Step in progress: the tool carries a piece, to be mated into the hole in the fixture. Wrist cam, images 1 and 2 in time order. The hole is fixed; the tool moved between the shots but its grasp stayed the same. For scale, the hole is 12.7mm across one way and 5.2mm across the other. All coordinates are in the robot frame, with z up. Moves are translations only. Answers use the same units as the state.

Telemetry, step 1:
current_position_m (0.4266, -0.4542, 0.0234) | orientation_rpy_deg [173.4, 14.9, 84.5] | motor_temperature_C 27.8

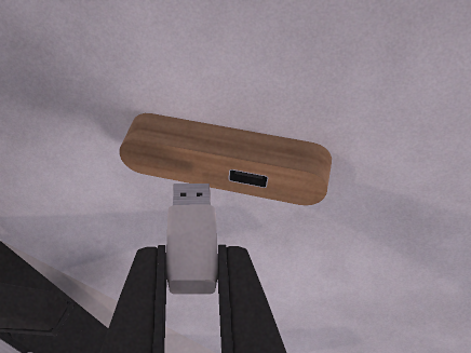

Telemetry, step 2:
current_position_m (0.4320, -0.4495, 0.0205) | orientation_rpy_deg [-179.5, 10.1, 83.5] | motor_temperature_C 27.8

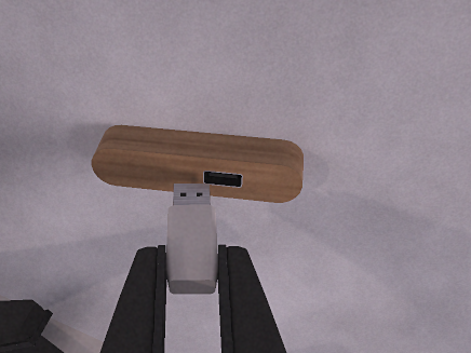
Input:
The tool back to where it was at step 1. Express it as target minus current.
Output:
(-0.0054, -0.0047, 0.0029)

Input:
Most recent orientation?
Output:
[-179.5, 10.1, 83.5]

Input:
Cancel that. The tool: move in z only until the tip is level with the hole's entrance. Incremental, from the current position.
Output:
(0.0000, 0.0000, -0.0062)

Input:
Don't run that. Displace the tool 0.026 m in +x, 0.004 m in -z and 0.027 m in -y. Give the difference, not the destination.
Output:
(0.0260, -0.0270, -0.0040)
